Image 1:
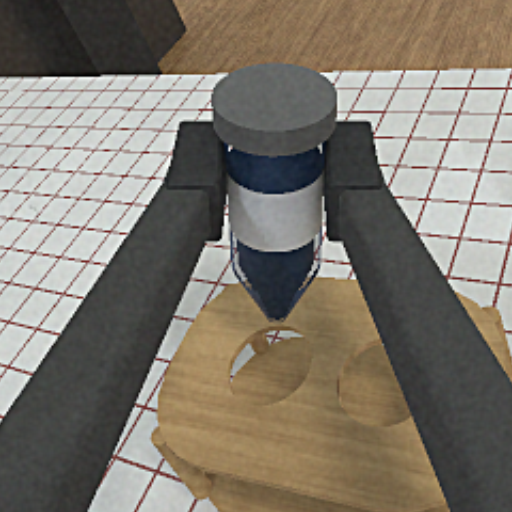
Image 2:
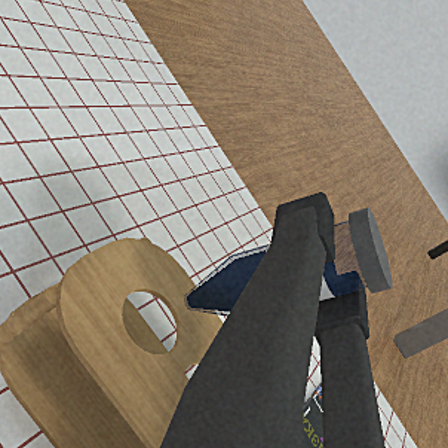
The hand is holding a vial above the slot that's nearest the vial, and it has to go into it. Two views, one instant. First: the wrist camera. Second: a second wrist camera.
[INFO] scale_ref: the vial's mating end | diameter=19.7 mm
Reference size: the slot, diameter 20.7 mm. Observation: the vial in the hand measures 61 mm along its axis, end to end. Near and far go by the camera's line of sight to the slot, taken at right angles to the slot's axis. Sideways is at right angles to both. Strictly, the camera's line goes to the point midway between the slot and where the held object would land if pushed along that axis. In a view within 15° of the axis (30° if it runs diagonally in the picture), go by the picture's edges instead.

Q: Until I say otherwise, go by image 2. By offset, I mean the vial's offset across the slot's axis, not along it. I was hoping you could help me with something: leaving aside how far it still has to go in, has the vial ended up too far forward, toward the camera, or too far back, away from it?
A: back
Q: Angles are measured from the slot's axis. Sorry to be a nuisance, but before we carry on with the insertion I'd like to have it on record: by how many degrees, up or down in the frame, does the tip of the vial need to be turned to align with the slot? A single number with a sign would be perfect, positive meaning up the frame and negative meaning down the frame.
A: -16°
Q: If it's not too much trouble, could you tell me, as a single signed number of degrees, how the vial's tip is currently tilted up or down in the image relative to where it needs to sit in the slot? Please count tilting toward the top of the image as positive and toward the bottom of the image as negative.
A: +16°
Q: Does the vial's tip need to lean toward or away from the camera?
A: It needs to lean away from the camera.
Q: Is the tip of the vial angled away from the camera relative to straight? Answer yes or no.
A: no
